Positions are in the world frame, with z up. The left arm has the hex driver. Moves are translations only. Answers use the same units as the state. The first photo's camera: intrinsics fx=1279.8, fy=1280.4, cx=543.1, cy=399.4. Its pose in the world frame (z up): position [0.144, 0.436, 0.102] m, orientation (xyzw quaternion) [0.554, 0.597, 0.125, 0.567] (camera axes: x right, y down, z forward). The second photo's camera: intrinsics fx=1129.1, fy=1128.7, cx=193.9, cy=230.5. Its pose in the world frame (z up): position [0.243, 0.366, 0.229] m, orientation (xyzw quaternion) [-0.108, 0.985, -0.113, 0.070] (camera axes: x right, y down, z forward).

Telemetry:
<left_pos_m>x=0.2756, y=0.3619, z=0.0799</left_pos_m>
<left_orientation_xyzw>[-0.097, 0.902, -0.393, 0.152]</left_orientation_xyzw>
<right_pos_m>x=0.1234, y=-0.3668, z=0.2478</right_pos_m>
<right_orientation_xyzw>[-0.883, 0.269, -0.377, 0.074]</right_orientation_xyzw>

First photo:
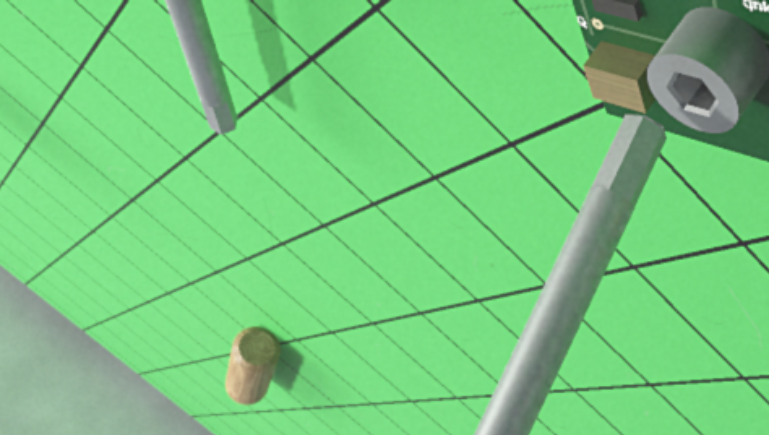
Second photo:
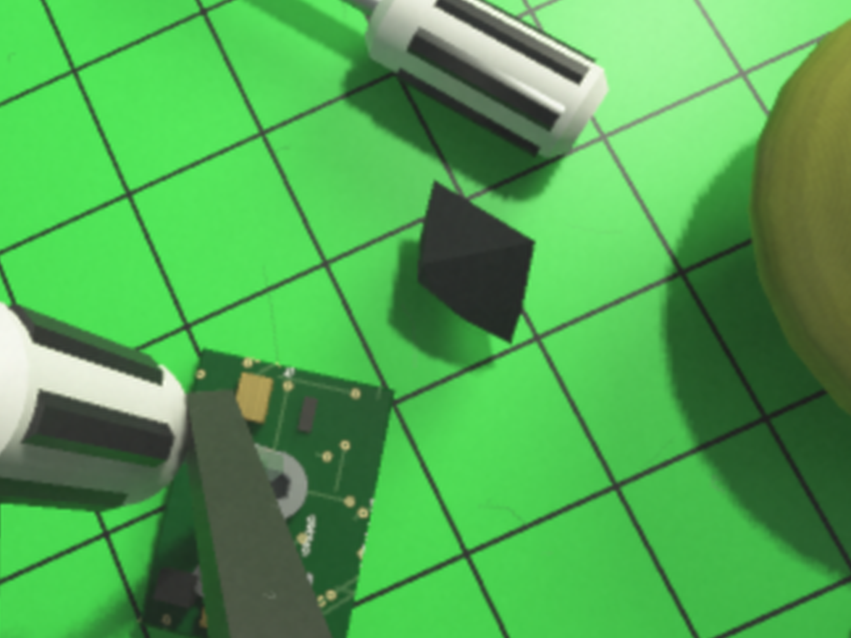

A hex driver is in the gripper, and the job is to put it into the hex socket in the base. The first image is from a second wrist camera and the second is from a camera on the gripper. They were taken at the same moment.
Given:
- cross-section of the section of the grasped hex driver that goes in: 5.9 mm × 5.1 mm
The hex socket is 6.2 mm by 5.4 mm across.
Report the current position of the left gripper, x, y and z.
x=0.2756, y=0.3619, z=0.0799
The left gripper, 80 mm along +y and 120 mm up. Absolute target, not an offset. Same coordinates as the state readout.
x=0.2756, y=0.4419, z=0.1999
